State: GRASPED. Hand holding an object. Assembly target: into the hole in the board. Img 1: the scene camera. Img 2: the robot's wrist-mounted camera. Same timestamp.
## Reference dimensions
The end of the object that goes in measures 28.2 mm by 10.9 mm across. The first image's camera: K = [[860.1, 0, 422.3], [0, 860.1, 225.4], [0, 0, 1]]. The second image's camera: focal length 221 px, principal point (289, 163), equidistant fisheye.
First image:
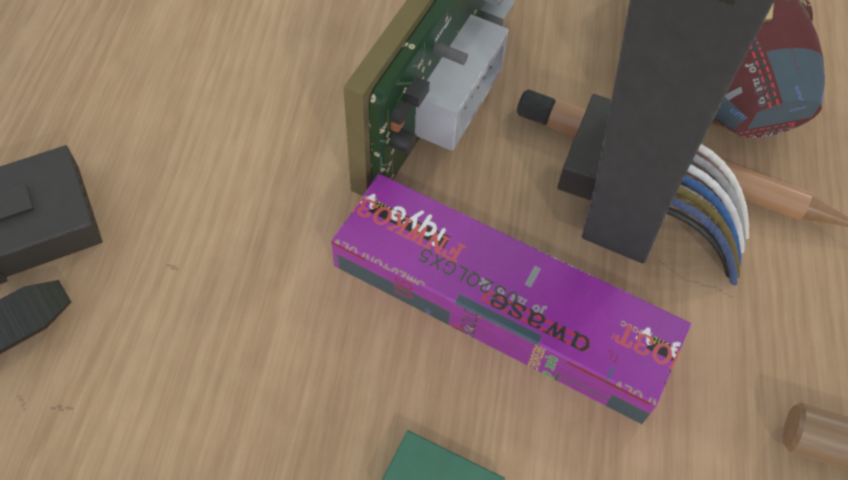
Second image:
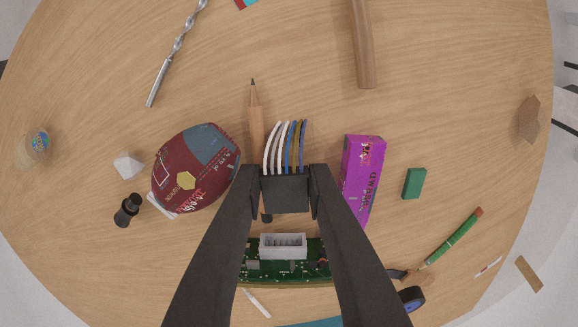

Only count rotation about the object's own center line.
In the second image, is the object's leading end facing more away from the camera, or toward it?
away
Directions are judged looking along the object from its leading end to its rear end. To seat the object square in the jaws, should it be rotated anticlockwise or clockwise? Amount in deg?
clockwise, 2°
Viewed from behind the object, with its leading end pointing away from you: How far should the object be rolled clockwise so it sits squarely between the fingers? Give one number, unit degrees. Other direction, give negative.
-2
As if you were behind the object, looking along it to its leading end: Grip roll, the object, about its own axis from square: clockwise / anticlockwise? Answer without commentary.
clockwise
